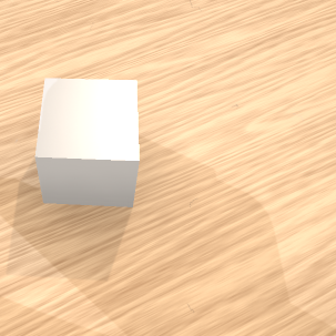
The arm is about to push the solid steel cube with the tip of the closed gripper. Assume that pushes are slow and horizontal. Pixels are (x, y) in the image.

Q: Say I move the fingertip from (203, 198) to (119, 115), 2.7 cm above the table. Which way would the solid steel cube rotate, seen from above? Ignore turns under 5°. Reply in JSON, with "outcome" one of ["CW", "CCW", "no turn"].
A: {"outcome": "CCW"}
